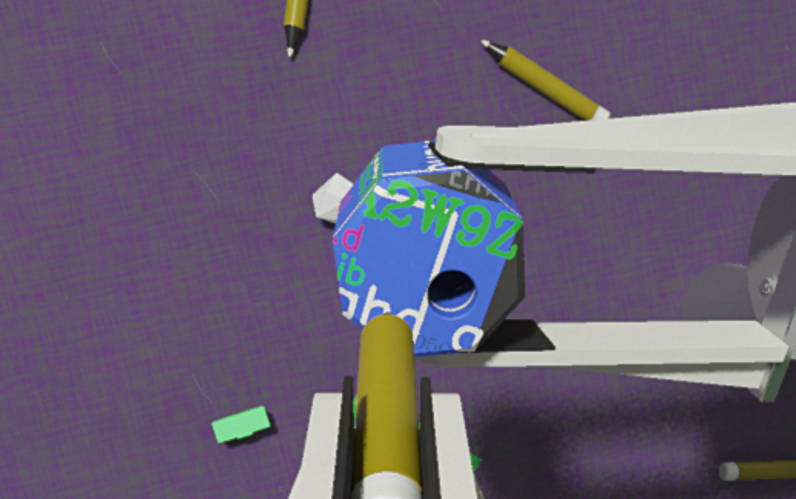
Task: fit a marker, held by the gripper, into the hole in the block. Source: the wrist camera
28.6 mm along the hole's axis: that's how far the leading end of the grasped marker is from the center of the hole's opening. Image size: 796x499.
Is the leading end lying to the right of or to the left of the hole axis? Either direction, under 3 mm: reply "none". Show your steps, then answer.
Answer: Leading end at [387, 313], hole at [451, 295]
Gap along the axis ≈ 28.6 mm
Pushed straight in, it lands at [387, 271]
Its miss has a component of 62.3 px left
Scale that way ≈ 3.88 px/mm
Offset = 62.3 / 3.88 = 16.1 mm
Answer: left
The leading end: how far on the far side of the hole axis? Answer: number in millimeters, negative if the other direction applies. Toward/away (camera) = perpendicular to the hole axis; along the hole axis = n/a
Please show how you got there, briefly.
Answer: Leading end at [387, 313], hole at [451, 295]
Gap along the axis ≈ 28.6 mm
Pushed straight in, it lands at [387, 271]
Its miss has a component of 29.1 px to the near side
Scale that way ≈ 3.72 px/mm
Offset = 29.1 / 3.72 = 7.8 mm
Answer: -7.8
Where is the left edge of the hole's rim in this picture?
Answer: [427, 297]
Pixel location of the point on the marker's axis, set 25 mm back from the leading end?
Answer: [387, 358]
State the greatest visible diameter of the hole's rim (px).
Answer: 50
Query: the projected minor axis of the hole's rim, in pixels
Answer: 47
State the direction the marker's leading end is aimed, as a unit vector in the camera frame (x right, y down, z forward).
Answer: [-0.01, -0.51, 0.86]
